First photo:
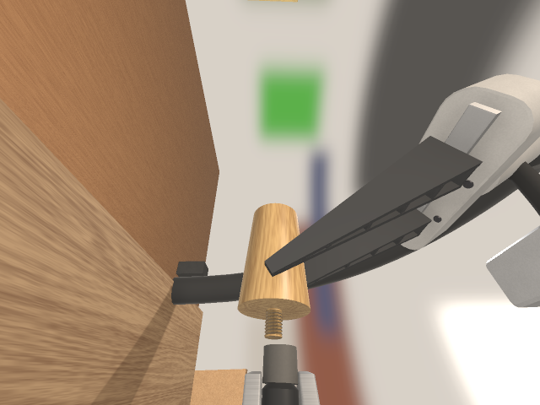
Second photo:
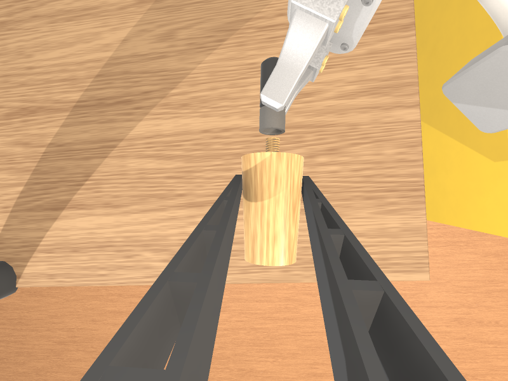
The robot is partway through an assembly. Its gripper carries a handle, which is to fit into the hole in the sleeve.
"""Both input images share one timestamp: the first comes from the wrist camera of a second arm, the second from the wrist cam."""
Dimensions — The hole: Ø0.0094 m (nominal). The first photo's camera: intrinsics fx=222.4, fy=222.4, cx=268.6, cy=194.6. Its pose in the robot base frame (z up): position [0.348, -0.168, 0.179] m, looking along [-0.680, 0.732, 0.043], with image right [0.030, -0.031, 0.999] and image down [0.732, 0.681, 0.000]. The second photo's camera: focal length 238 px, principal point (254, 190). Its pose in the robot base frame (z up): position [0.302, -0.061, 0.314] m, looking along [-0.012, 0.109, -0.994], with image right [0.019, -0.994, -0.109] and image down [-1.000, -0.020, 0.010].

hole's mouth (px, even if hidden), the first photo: (280, 347)
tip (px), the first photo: (273, 337)
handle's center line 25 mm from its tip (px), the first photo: (274, 279)
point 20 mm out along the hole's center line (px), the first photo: (280, 297)
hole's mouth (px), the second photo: (272, 131)
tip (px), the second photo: (272, 138)
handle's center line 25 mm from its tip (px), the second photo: (271, 184)
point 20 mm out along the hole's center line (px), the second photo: (271, 168)
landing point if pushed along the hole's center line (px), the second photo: (272, 133)
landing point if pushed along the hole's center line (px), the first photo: (273, 346)

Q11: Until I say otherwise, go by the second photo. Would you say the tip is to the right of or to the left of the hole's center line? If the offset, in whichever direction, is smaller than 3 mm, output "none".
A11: none

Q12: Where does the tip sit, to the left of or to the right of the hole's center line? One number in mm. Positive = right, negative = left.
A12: 0.4

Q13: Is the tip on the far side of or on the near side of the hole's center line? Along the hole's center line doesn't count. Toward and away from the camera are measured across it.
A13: far side
